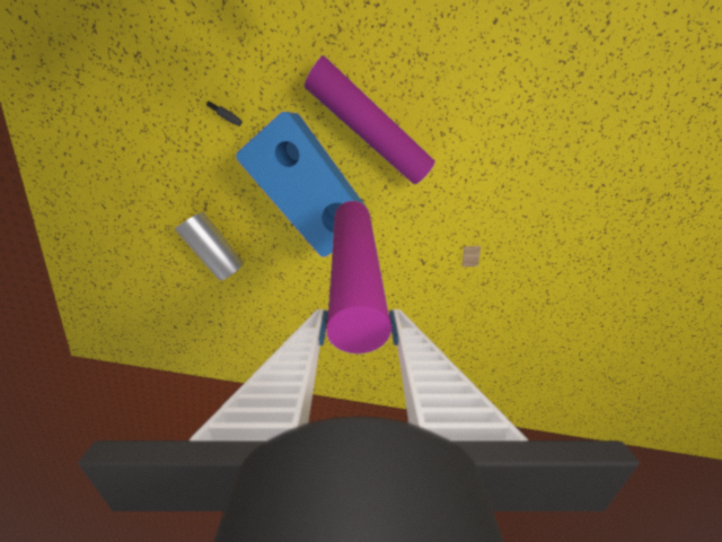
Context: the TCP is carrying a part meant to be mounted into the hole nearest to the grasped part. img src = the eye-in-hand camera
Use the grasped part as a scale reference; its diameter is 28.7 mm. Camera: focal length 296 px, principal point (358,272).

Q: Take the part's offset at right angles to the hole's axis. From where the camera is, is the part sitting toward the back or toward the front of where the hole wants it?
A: front
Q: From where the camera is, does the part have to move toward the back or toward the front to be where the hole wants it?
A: back
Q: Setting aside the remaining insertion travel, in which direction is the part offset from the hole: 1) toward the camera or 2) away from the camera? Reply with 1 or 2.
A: 1
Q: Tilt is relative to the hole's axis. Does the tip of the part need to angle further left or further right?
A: Further right
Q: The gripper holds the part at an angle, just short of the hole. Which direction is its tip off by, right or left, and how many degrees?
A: Left, 3 degrees
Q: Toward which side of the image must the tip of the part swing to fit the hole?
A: Right
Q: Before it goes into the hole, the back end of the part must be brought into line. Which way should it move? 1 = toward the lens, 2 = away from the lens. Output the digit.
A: 1
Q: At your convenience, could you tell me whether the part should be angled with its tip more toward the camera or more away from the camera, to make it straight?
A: Away
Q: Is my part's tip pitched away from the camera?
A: No.
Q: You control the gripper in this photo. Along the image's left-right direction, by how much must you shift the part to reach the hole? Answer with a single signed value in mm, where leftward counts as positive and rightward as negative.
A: +12.6 mm
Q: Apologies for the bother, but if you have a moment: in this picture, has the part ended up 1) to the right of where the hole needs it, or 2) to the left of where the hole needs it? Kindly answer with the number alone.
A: 1
